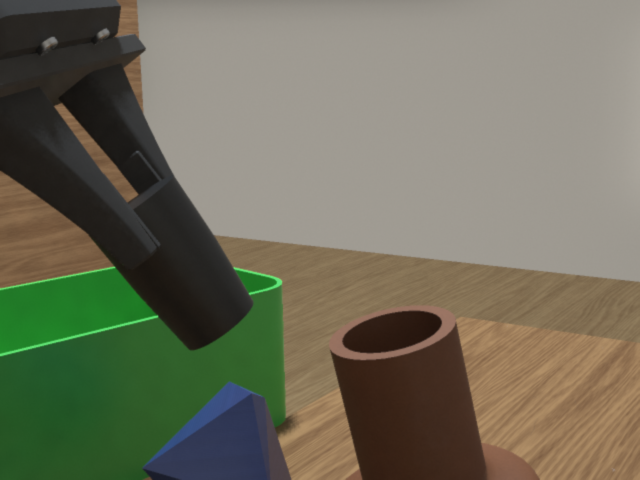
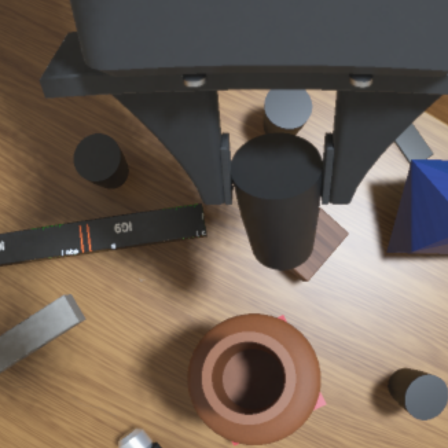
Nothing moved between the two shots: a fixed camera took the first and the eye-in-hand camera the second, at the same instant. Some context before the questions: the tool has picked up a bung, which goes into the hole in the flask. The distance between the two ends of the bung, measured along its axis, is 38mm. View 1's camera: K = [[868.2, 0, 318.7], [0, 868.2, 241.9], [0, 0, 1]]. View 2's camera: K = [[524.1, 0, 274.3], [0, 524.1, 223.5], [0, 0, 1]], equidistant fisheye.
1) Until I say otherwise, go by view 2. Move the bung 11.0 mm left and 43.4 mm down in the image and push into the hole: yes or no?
No. Tilt the bung's rear end 3 degrees right and 20 degrees down in the image, pivoting on its tip. Then make that move, and slide it straight in.
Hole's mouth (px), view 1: (391, 330)
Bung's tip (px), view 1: (220, 324)
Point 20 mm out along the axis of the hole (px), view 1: (373, 251)
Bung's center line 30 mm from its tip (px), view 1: (150, 230)
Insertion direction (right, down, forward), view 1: [0.23, 0.94, 0.26]
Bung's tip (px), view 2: (282, 244)
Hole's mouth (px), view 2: (248, 378)
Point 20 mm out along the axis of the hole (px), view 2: (245, 377)
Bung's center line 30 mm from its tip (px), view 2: (277, 182)
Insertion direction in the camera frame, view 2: [0.00, 0.30, 0.95]
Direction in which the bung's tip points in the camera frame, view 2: [0.06, 0.61, 0.79]
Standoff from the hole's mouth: 5.7 mm
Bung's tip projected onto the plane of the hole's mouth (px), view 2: (282, 248)
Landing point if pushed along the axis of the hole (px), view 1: (226, 344)
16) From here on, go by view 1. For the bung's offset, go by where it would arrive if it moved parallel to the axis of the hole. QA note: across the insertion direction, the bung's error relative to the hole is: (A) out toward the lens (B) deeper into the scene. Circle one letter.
B
